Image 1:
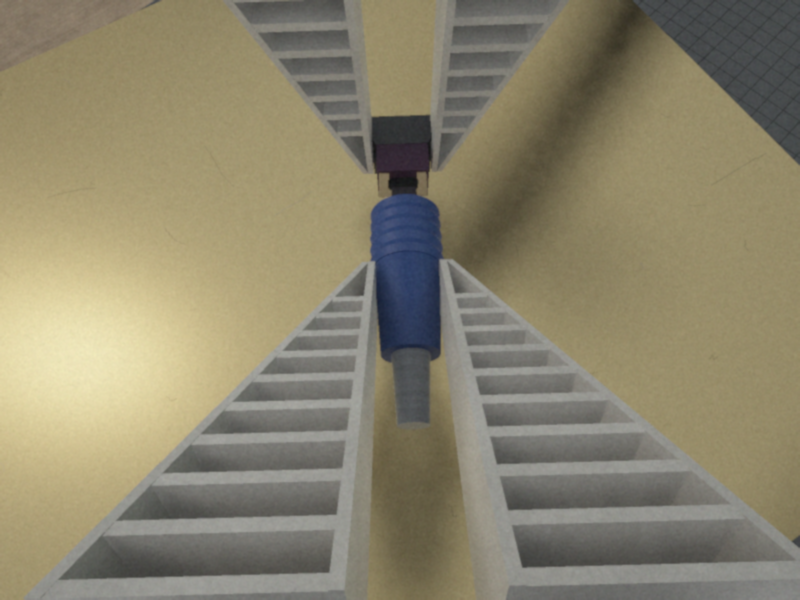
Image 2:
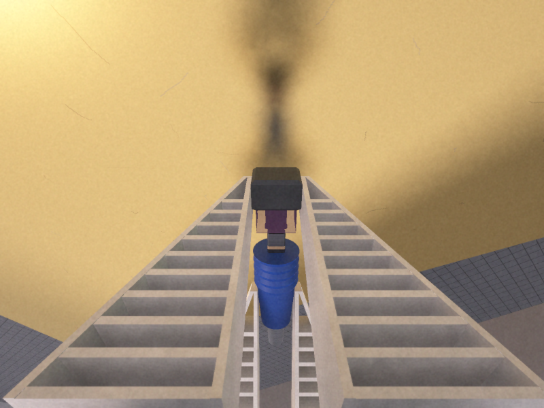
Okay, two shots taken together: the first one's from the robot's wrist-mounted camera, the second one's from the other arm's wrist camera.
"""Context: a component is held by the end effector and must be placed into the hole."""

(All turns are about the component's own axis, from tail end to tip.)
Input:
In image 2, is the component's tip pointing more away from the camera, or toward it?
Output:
toward
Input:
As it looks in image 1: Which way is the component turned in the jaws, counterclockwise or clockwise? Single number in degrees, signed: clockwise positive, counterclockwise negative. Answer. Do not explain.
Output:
0
